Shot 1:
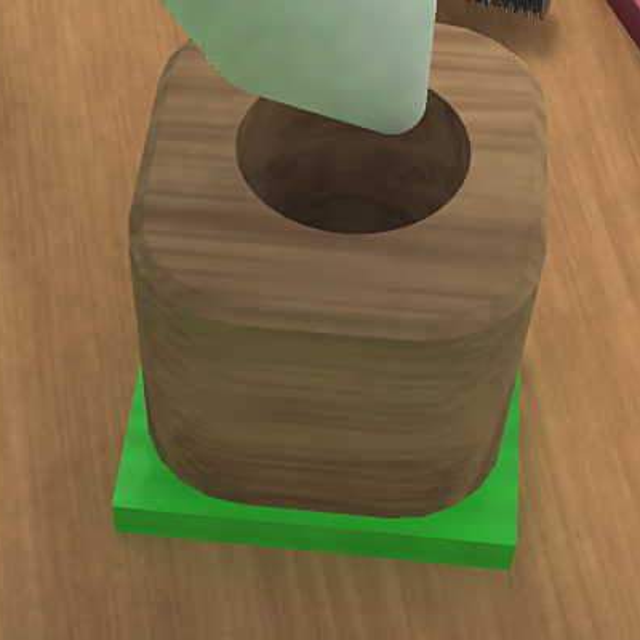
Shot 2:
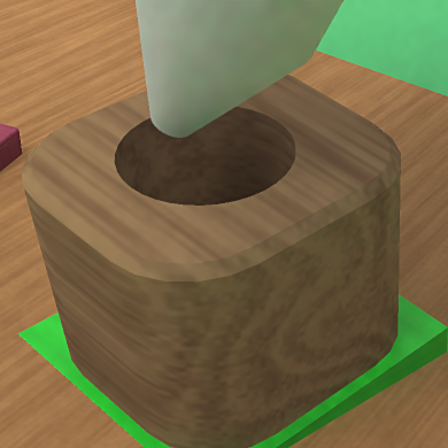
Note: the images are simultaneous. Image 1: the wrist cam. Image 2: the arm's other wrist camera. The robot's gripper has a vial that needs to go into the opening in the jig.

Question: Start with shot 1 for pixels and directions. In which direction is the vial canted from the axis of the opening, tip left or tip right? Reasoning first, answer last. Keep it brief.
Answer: Tip at x=398, y=109
10 mm back along its center line: x=359, y=49
If it were straight, that would be at x=407, y=24
The difference has a component of 45.3 px left
At about 11.25 px/mm, that's 45.3 / 11.25 = 4.0 mm
Its back end leans asin(4.0 / 10) = 24° that way, so its tip points right
Answer: right
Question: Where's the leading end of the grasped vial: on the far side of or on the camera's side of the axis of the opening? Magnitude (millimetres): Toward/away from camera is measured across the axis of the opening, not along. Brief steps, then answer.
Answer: Shot 1: tip at x=398, y=109, opening at x=353, y=146
Shot 2: tip at x=172, y=121, opening at x=206, y=152
Let g be the gap along the axis, d the offset away from shot 1's camera, and s the offset to the right in shot 1
s ≈ 4.0 mm
In shot 1 it looks 3.7 mm out along the axis: 0.72 g + 0.7 d - 0.01 s = 3.7
In shot 2 it looks 4.2 mm out along the axis: 0.83 g - 0.31 d + 0.46 s = 4.2
Solving: g = 3.5 mm, d = 1.7 mm
Answer: far side, 1.7 mm
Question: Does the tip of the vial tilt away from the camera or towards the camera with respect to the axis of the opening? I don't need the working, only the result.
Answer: away
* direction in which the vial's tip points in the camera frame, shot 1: [0.42, 0.33, 0.84]
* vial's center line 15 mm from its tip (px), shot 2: x=213, y=33
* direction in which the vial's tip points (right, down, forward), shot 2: [-0.52, 0.56, 0.65]
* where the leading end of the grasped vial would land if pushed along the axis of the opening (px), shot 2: x=175, y=144
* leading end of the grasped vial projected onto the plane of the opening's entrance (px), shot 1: x=395, y=136
